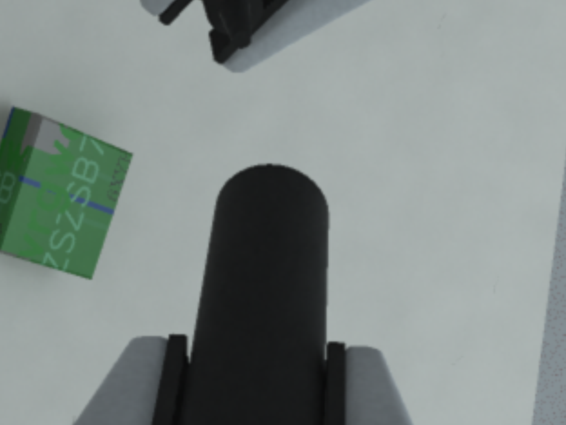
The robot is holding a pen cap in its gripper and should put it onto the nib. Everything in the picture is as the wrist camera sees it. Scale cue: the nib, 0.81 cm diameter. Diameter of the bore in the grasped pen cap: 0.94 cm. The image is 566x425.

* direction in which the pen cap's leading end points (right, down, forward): [0.00, -0.66, 0.75]
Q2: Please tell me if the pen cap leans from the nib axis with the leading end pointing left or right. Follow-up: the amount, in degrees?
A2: 9° right
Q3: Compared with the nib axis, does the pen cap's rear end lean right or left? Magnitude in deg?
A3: 9° left
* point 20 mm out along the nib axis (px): (267, 147)
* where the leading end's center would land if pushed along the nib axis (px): (231, 37)
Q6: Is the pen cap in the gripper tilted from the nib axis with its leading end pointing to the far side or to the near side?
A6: far side
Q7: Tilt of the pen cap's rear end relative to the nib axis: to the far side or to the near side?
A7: near side
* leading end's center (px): (272, 213)
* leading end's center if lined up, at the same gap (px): (283, 216)
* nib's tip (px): (241, 40)
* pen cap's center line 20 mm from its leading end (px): (261, 325)
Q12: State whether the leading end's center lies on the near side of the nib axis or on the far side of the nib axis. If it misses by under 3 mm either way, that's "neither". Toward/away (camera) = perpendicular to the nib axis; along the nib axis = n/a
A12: neither
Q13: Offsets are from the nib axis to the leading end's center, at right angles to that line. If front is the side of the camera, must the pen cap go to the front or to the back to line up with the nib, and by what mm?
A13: To the back, 0.7 mm.
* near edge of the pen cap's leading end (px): (262, 162)
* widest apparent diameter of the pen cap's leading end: 114 px
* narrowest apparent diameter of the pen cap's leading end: 98 px
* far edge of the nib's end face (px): (243, 48)
